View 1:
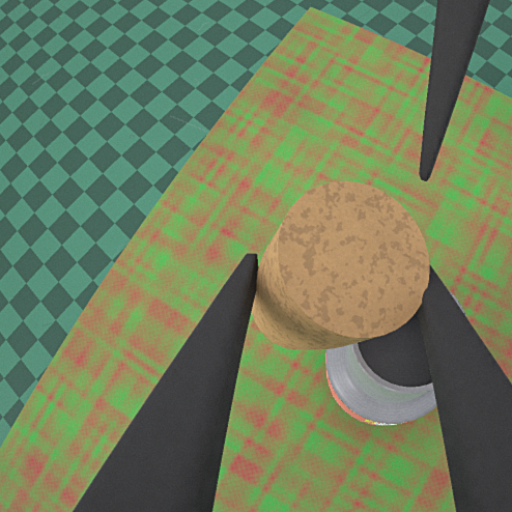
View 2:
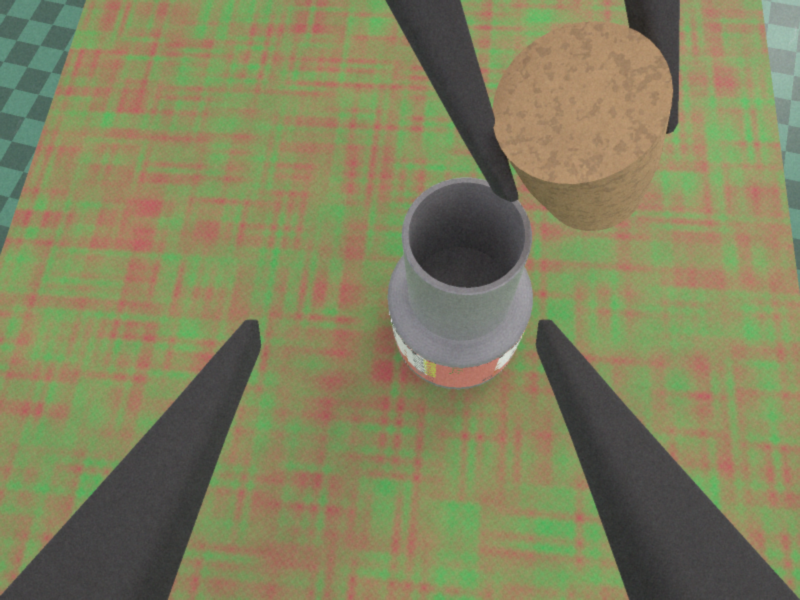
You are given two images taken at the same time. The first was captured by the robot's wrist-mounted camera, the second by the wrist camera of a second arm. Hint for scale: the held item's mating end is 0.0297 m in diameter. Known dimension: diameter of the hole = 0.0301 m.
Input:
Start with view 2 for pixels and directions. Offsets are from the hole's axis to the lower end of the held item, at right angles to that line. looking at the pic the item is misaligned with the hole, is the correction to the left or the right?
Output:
to the left
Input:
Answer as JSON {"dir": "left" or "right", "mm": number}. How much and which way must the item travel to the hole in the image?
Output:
{"dir": "left", "mm": 26.5}
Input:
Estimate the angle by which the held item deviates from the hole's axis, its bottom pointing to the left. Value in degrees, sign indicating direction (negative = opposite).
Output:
-14
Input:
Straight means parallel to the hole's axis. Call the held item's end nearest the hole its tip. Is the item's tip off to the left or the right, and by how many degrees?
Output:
The right, 14°
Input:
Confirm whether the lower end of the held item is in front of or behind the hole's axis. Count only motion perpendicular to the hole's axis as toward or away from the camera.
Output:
behind
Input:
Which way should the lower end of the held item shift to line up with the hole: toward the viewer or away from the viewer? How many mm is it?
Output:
toward, 16.9 mm
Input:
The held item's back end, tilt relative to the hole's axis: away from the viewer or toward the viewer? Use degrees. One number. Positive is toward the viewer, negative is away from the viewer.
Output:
14
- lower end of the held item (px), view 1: x=296, y=303
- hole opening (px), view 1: x=410, y=333
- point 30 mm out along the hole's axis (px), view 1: x=429, y=308
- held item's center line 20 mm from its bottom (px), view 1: x=321, y=284
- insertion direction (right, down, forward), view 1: [-0.01, 0.35, 0.94]
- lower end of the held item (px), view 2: x=593, y=182
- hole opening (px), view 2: x=466, y=233
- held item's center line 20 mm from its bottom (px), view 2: x=587, y=149
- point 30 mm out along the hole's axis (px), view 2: x=473, y=171
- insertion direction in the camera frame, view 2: [0.06, 0.33, 0.94]
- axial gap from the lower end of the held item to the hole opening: 10.9 mm
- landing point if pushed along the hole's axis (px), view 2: x=583, y=204
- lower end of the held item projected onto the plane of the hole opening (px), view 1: x=299, y=312
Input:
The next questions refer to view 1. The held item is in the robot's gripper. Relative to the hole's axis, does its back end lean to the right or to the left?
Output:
right
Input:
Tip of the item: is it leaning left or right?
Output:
Left.
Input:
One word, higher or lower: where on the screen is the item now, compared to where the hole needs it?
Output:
higher
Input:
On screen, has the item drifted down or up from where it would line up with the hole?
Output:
Up
